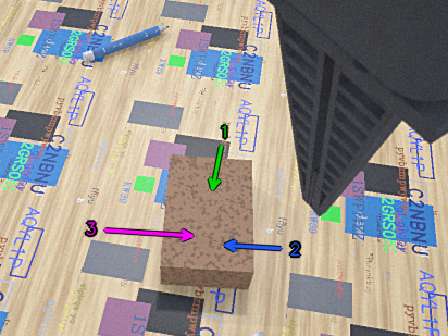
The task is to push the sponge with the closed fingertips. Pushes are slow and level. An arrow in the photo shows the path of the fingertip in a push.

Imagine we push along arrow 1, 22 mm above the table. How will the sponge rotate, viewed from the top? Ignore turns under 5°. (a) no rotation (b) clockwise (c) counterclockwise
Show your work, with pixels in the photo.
The push goes from [221, 146] to [212, 188].
In the photo, it goes mostly down.
The center of mass is at [207, 220]. Projected to the push's height, it's at [208, 215].
The push's line passes through the center of mass.
Pushing down, through the center of mass, slides it with almost no turn.
Answer: a
